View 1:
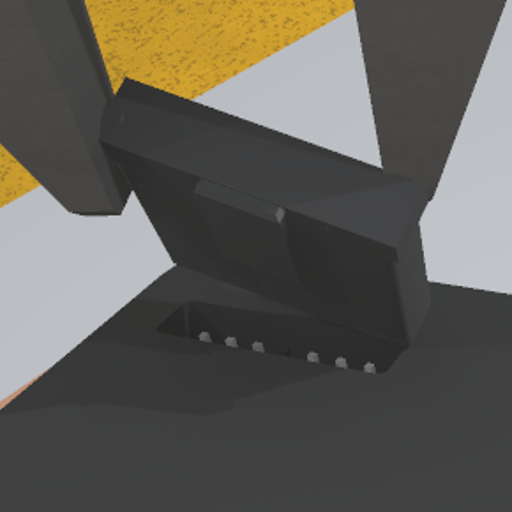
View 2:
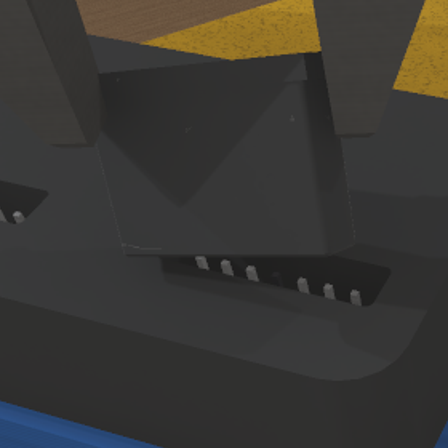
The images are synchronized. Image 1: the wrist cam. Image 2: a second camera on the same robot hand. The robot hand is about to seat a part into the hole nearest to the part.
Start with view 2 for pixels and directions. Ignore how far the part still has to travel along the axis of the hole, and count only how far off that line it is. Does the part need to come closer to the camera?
No.
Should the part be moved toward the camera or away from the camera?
away from the camera
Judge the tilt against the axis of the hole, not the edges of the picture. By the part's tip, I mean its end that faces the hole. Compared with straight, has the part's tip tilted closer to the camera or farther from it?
Closer to the camera.
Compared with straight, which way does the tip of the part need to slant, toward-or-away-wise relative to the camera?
Away from the camera
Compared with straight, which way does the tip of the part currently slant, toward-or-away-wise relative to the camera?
Toward the camera
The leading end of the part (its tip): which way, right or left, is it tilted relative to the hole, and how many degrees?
Left, 5.1°
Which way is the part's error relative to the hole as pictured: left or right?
Left
